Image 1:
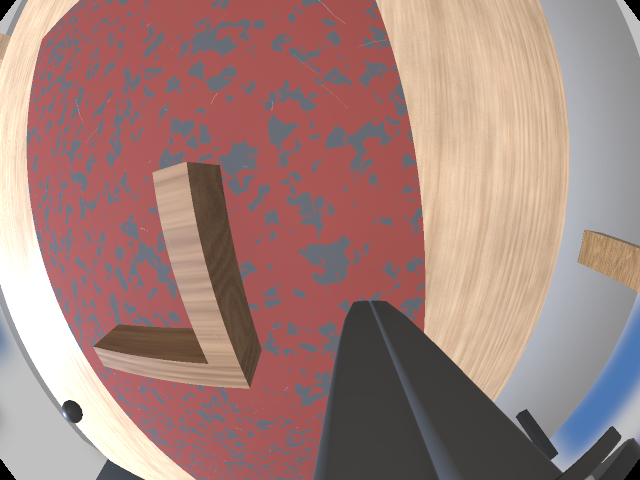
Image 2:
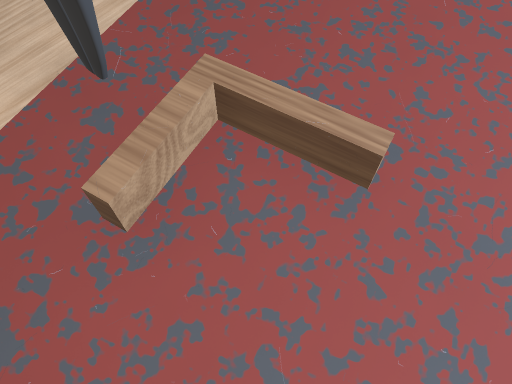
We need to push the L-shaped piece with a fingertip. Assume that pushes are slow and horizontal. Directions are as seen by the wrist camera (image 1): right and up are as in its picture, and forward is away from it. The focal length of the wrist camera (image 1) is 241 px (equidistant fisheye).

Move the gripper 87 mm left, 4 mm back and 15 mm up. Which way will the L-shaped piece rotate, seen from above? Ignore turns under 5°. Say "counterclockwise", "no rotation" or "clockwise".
counterclockwise

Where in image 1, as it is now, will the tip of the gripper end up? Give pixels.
[189, 270]

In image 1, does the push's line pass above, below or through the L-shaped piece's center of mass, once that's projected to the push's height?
Above it

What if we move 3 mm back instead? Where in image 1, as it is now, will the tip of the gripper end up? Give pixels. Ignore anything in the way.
[370, 305]

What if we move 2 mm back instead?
[370, 305]

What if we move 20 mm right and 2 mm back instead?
[410, 303]
